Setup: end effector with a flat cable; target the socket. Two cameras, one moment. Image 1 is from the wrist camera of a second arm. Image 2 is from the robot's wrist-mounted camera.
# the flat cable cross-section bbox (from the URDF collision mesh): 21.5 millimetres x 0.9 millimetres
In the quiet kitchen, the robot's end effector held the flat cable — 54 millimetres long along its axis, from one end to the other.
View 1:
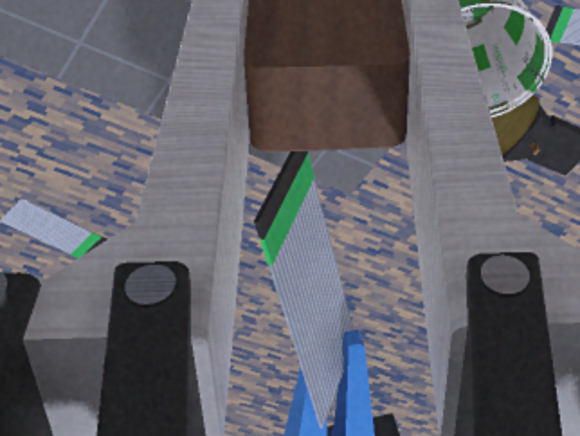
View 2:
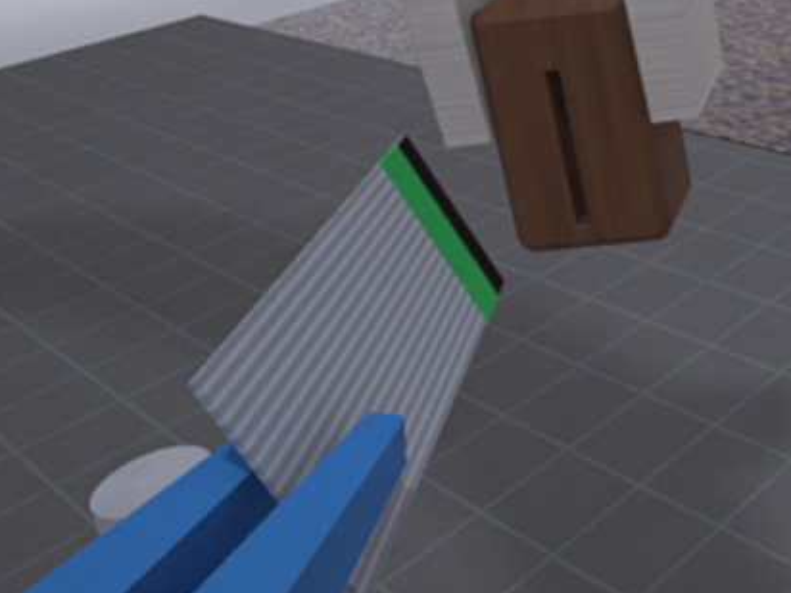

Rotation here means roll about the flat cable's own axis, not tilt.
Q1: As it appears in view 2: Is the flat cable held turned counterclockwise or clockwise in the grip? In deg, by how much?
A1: Counterclockwise, 32°

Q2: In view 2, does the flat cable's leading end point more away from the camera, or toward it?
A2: Away

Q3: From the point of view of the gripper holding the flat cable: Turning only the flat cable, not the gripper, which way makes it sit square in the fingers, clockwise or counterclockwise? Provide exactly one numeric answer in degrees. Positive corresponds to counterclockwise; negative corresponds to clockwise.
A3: -32

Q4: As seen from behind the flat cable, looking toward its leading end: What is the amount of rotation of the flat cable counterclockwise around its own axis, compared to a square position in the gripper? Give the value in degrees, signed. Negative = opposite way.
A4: 32

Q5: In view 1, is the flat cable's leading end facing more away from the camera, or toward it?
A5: Toward
